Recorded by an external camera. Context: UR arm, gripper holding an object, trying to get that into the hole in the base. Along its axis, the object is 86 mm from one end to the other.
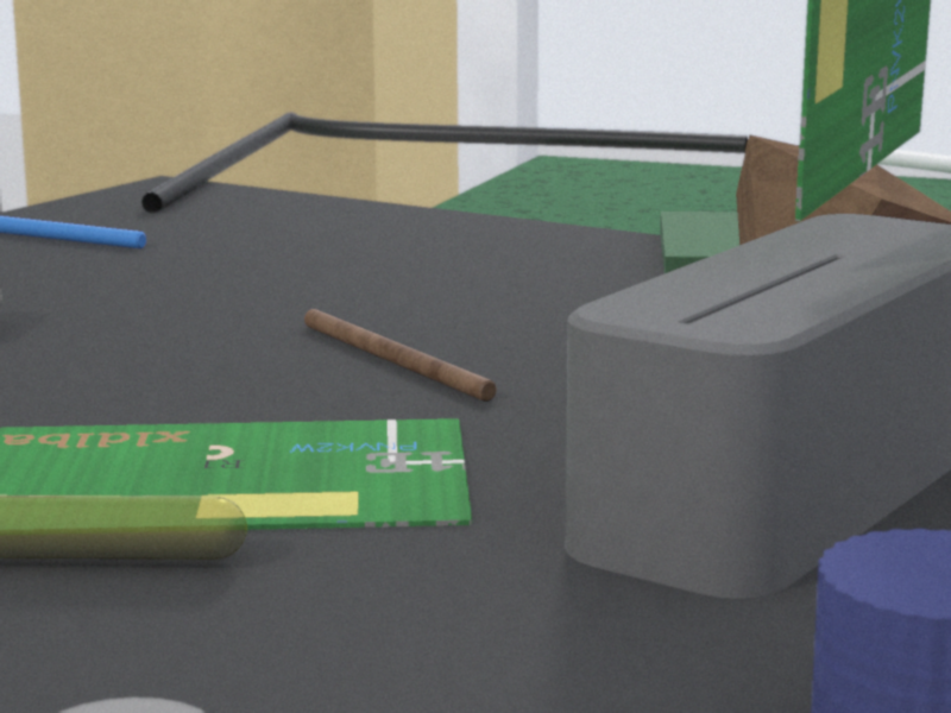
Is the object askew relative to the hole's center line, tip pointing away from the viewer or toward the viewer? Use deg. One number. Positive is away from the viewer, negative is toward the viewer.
8
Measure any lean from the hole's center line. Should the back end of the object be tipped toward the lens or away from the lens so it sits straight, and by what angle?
Away from the lens, 8°
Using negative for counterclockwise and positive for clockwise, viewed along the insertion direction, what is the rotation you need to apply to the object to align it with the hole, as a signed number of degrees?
+3°
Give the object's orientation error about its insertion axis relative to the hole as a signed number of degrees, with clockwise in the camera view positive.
-3°
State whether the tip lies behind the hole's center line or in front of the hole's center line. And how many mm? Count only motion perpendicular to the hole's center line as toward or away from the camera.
29 mm behind
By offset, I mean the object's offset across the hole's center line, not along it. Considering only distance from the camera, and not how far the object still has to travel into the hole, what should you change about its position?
Move it closer to the camera
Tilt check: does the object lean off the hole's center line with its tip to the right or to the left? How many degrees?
1 degree left
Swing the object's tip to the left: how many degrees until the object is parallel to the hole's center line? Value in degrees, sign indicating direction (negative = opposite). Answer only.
-1
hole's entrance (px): (767, 286)
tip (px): (861, 174)
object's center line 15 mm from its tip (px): (867, 88)
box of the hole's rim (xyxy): [683, 256, 841, 321]
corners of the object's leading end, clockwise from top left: (798, 219), (912, 134), (917, 135), (803, 220)
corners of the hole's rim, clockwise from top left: (683, 320), (834, 256), (841, 257), (691, 321)
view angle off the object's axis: 72 degrees
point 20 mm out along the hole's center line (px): (772, 161)
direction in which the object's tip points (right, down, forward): [0.02, 0.91, 0.41]
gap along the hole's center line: 13 mm
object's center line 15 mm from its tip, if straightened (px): (866, 86)
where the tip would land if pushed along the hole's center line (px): (857, 250)
